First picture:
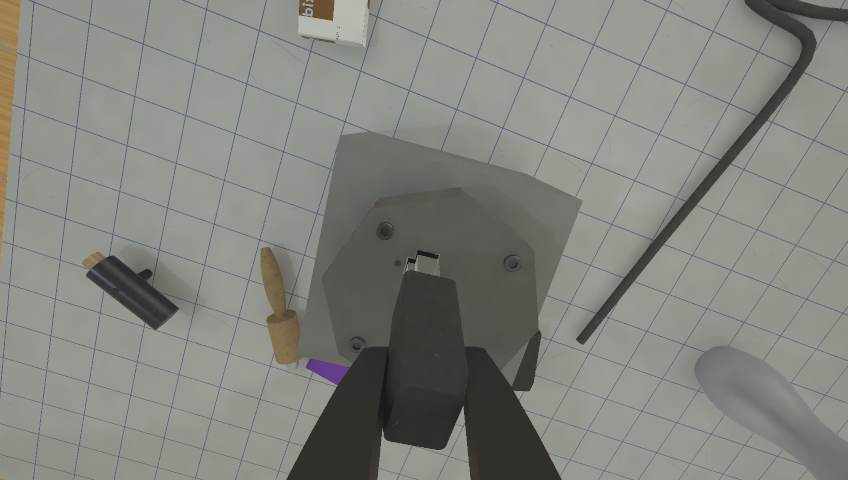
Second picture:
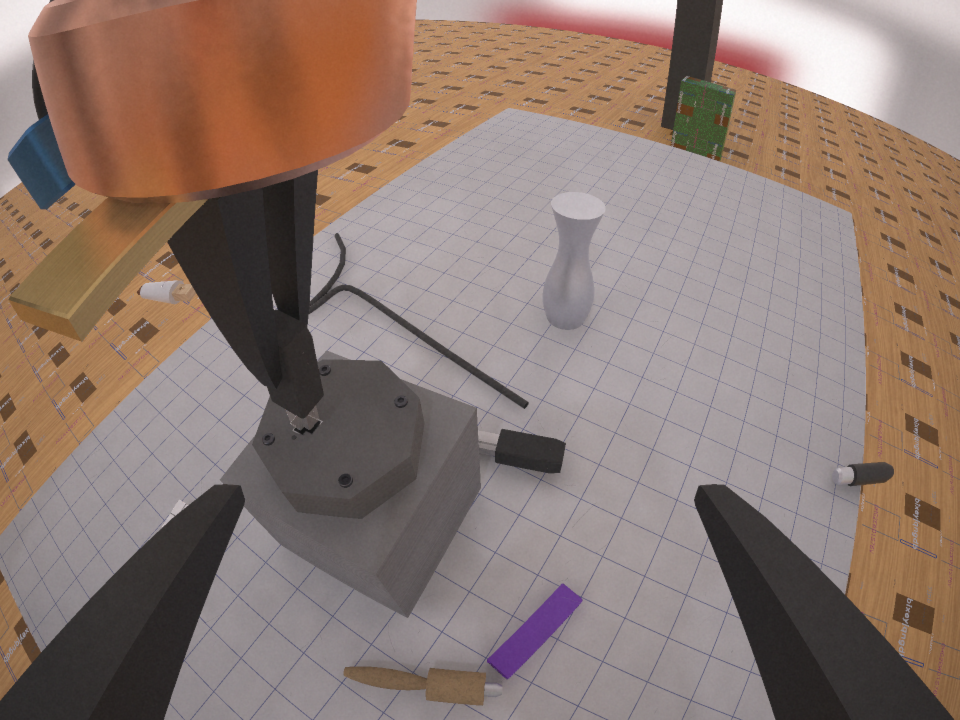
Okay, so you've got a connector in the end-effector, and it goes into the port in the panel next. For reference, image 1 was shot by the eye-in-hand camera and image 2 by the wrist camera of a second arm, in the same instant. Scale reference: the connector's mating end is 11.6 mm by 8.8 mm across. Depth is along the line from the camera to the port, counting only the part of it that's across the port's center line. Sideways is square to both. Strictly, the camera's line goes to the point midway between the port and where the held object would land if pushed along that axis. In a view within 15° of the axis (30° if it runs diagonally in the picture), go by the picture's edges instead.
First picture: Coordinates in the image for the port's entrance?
(423, 269)

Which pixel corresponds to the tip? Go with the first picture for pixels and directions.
(423, 272)

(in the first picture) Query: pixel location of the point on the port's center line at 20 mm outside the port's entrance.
(423, 296)

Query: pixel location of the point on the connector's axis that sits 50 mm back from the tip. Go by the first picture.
(423, 401)

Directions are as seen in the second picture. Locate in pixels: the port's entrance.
(305, 422)

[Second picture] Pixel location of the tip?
(303, 418)

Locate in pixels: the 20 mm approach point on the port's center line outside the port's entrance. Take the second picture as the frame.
(290, 392)

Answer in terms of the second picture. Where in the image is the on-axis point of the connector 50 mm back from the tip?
(281, 336)

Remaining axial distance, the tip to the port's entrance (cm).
0.29 cm

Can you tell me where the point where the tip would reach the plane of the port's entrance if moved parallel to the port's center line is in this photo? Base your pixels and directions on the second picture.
(305, 422)

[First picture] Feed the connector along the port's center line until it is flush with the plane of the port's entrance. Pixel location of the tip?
(423, 269)

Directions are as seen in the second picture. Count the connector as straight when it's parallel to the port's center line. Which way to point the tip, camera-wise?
Toward the camera.

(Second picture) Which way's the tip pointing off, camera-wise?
Away from the camera.

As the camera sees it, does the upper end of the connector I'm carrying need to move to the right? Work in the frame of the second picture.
No
